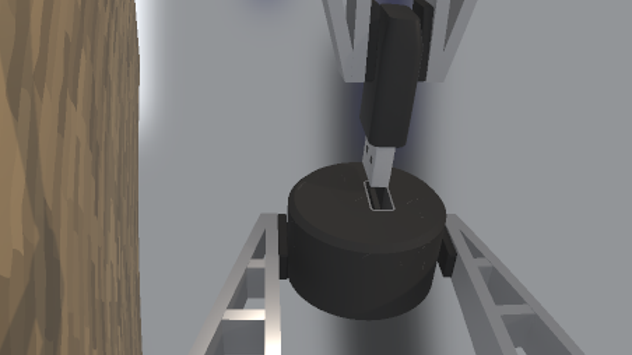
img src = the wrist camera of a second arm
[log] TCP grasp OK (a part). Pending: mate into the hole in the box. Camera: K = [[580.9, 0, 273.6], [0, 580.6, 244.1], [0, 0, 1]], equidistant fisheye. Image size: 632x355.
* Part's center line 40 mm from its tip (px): (398, 20)
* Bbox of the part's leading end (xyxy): [361, 161, 388, 188]
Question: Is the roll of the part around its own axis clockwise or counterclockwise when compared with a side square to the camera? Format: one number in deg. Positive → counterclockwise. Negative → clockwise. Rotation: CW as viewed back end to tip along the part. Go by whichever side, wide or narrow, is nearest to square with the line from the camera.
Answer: 16
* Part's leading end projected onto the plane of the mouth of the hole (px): (373, 183)
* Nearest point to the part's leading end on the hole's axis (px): (379, 186)
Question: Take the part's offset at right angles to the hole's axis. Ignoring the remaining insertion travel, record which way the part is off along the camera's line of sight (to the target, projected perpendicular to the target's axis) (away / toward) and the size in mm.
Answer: Away, 5.5 mm
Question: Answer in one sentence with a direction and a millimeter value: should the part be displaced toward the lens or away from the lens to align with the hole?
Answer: It should be displaced 5.5 mm toward the lens.
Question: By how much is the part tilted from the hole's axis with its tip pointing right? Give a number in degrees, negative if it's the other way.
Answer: -3
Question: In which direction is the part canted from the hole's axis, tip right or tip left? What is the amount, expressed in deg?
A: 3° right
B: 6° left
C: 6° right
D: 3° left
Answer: D
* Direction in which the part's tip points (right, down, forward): [-0.04, 0.77, 0.63]
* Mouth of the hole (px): (378, 195)
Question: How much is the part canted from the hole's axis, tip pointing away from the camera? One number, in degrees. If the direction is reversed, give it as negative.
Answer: 1
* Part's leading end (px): (374, 174)
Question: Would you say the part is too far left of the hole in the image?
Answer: Yes
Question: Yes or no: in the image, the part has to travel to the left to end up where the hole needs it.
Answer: No
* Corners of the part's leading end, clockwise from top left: (361, 161), (378, 162), (388, 188), (370, 187)
